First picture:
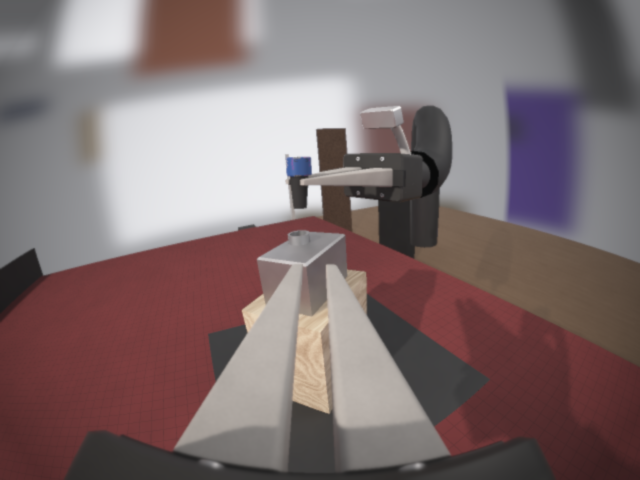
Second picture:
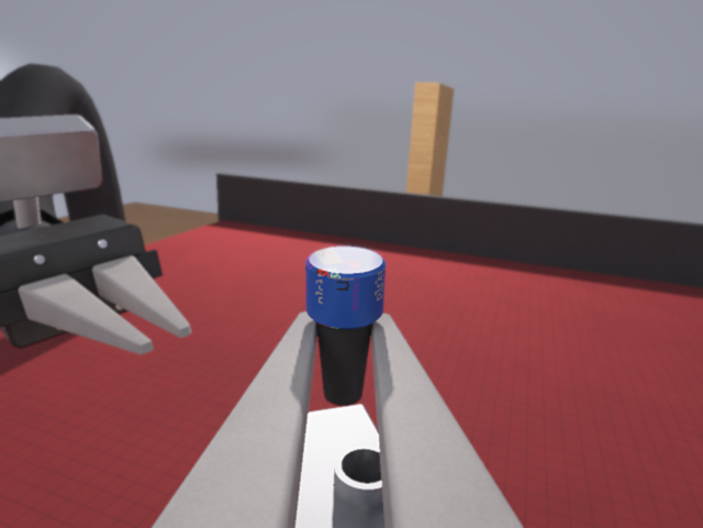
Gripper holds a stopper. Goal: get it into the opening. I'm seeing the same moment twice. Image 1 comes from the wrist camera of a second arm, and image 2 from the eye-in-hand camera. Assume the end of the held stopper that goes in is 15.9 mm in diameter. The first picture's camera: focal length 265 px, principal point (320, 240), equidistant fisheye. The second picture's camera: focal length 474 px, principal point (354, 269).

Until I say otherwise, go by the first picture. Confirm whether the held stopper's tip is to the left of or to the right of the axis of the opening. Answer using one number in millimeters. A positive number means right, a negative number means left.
4.0
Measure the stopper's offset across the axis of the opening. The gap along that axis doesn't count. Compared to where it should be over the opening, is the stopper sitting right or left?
right
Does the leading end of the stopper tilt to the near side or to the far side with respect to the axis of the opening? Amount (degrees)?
near side, 1.2 degrees
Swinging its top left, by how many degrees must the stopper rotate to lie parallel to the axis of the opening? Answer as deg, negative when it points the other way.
3.6
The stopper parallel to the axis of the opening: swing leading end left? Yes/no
no
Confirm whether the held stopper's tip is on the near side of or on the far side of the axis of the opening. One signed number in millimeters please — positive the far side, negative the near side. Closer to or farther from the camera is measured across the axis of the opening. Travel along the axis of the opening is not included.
-7.6
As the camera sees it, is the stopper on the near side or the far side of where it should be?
the near side
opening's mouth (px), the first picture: (298, 233)
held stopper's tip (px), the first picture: (300, 207)
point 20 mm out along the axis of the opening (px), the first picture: (296, 212)
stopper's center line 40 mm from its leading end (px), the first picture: (298, 162)
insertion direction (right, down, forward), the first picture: [0.08, 0.95, 0.31]
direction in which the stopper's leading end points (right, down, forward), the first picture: [0.02, 0.96, 0.28]
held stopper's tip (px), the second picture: (343, 393)
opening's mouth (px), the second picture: (365, 465)
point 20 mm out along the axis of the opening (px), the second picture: (369, 413)
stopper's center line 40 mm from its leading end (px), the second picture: (345, 275)
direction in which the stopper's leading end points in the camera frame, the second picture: [-0.03, 0.93, 0.38]
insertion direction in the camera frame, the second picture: [-0.05, 0.95, 0.32]
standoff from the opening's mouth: 25.5 mm
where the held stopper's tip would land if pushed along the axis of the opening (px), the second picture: (339, 460)
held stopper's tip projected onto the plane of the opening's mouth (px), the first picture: (303, 235)
